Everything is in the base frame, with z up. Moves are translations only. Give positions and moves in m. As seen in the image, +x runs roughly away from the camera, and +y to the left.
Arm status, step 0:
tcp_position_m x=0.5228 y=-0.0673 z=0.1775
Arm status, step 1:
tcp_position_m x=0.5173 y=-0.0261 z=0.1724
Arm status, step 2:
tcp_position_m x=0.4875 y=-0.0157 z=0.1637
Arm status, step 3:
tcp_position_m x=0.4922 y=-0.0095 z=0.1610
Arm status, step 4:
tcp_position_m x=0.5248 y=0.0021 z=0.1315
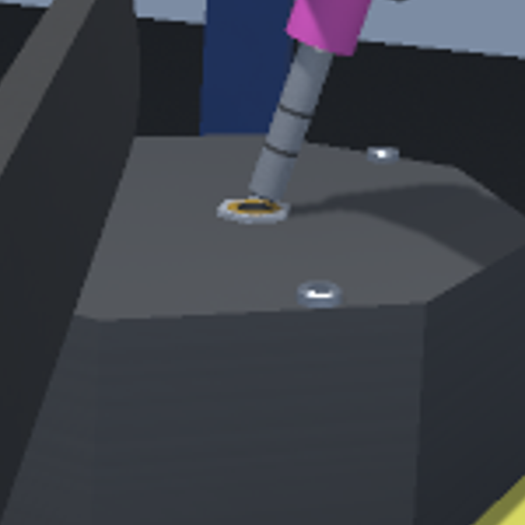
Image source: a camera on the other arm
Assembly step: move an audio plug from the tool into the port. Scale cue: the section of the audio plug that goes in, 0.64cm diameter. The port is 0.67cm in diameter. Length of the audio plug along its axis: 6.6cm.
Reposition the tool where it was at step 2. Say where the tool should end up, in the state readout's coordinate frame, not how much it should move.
x=0.4875 y=-0.0157 z=0.1637

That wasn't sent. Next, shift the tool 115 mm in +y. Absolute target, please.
x=0.5248 y=0.1171 z=0.1315
